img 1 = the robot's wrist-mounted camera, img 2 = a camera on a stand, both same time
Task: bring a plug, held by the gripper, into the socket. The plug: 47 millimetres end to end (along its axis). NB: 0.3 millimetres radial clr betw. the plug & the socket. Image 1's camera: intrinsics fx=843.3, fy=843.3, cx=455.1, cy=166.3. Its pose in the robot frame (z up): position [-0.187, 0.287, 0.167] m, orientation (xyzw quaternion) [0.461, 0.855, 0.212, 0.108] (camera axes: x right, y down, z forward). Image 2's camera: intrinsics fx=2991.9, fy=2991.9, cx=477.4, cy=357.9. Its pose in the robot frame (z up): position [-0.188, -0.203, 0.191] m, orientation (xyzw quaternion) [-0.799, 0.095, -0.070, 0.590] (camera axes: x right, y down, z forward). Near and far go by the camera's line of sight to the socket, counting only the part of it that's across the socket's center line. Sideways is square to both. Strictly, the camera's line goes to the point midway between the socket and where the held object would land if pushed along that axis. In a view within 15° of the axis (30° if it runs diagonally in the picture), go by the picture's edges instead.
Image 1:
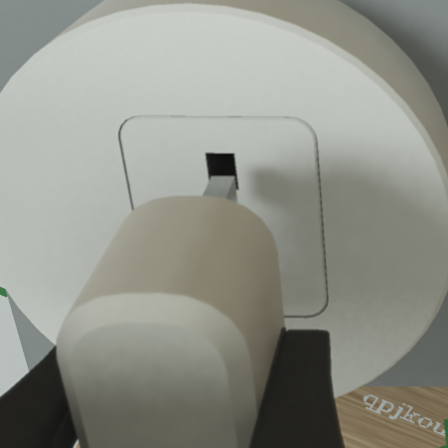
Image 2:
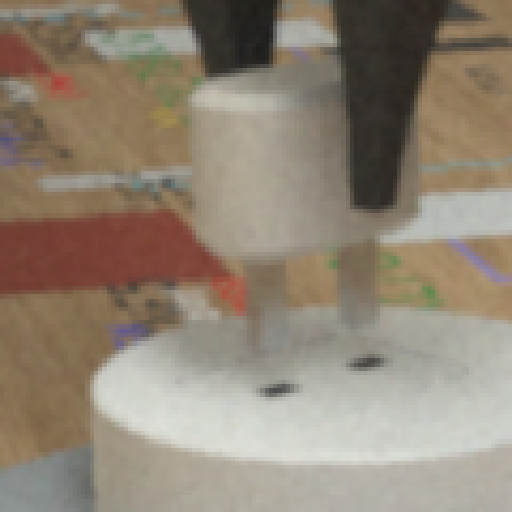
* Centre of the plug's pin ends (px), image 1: (232, 244)
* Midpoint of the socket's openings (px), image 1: (228, 223)
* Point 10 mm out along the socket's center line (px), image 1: (215, 253)
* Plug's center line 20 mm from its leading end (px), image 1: (208, 312)
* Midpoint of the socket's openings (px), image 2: (323, 376)
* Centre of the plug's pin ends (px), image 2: (314, 336)
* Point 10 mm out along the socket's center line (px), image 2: (322, 322)
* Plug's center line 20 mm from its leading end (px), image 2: (310, 227)
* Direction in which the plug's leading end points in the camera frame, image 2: [0.03, 0.96, 0.27]
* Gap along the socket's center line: 7 mm
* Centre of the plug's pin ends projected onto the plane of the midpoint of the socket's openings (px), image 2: (315, 373)
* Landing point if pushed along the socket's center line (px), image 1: (240, 224)

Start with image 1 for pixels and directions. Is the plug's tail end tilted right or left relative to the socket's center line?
Right

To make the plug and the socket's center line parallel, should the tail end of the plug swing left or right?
Left

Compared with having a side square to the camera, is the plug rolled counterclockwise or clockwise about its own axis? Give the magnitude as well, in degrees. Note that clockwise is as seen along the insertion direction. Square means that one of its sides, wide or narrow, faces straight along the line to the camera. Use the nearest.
22° counterclockwise

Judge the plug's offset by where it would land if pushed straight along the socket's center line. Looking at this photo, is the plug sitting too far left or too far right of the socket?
It's sitting too far right.

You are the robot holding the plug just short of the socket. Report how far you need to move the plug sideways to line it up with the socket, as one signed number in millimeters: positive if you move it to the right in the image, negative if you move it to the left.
-2 mm

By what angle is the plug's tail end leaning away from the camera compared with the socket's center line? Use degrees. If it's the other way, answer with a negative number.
-1
